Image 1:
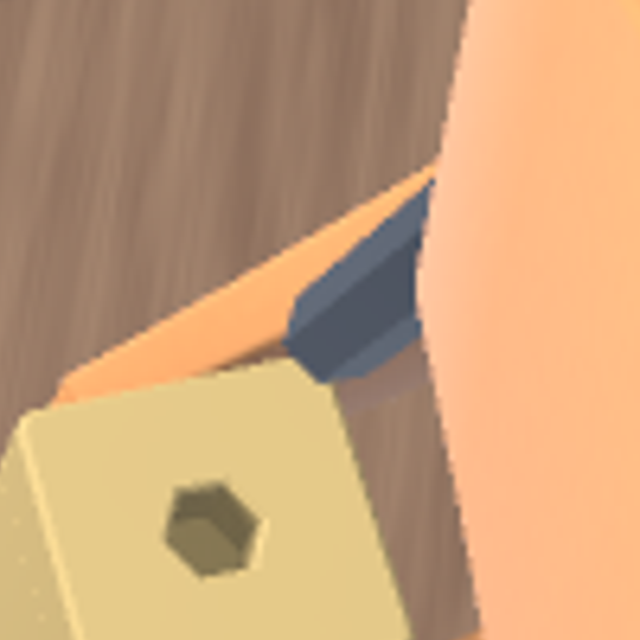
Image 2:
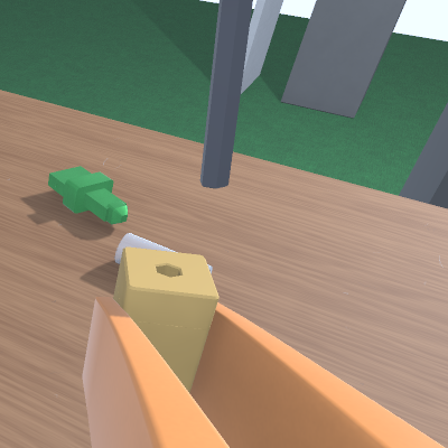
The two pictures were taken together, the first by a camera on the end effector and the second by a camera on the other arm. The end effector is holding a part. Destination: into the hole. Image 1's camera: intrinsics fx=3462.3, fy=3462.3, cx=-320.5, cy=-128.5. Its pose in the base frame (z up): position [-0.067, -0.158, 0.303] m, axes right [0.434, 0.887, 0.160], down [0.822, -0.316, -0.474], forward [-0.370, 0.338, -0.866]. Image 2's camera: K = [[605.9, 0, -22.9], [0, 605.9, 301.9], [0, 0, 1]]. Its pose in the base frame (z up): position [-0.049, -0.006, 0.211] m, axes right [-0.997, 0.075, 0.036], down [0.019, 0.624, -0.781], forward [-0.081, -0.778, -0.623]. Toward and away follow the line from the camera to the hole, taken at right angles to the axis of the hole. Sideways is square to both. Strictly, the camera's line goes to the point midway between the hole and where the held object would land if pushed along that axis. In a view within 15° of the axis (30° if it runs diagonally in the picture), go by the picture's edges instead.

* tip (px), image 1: (329, 337)
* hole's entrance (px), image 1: (215, 529)
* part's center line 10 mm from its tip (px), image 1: (392, 287)
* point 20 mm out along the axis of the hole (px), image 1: (304, 394)
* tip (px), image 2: (213, 184)
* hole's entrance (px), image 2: (168, 269)
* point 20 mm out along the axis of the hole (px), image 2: (195, 160)
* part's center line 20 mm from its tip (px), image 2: (230, 48)
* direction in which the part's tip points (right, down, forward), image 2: [0.09, 0.85, 0.51]
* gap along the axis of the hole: 17.3 mm
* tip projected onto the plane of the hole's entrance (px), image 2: (188, 279)
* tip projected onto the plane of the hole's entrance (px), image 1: (251, 458)
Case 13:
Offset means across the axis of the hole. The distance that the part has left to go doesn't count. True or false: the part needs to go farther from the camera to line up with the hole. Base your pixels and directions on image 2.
True
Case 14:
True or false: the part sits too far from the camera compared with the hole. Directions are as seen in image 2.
False
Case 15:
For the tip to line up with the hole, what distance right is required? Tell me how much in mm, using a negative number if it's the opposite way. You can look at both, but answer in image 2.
-3.6
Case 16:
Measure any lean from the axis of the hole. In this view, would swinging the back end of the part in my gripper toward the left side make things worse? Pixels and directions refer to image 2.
Yes
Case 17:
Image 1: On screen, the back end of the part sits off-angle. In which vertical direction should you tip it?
Up
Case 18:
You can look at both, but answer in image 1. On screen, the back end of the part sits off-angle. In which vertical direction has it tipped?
Down
